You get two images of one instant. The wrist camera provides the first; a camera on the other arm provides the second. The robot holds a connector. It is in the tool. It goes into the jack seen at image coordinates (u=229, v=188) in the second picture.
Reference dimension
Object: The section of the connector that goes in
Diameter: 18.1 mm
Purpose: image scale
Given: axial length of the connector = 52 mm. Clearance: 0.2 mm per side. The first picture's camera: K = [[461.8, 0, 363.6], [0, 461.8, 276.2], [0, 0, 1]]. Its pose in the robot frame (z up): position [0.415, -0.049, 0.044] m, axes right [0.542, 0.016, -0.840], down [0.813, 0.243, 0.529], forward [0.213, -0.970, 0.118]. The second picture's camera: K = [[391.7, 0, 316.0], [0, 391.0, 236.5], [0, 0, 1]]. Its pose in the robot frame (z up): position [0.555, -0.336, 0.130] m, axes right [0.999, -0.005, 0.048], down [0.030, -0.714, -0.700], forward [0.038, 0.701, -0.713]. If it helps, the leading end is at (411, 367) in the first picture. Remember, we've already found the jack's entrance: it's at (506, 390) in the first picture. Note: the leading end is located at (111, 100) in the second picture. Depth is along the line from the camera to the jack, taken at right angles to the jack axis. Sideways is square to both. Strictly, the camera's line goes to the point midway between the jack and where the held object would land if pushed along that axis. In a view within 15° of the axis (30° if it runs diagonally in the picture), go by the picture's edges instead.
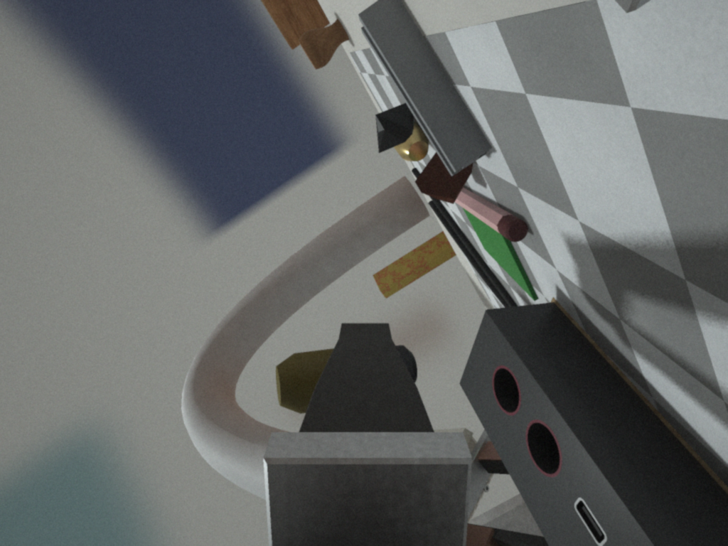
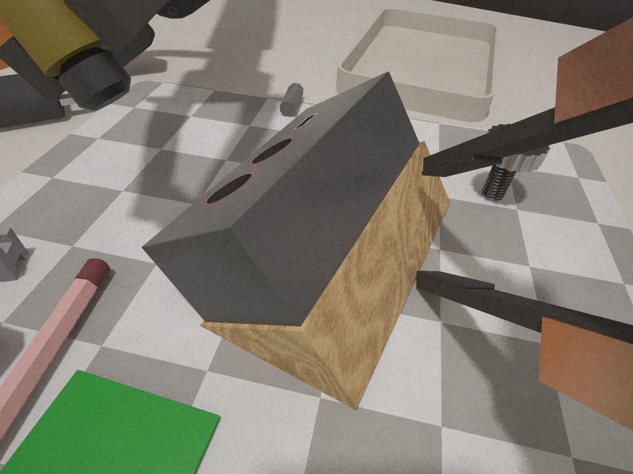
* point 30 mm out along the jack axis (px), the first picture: (441, 400)
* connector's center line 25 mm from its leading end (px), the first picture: (350, 375)
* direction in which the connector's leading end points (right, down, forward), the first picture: [0.96, -0.08, 0.28]
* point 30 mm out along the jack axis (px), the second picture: (176, 111)
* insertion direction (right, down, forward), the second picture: [0.48, 0.78, 0.40]
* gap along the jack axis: 42.3 mm
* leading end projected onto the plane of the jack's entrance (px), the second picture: (193, 208)
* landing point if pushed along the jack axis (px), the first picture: (504, 353)
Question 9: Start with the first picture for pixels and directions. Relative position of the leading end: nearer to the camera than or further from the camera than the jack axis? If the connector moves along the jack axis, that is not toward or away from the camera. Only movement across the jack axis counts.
nearer
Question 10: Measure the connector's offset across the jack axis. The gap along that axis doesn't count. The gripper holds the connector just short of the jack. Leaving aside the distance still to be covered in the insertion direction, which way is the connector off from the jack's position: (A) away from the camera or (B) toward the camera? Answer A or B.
B
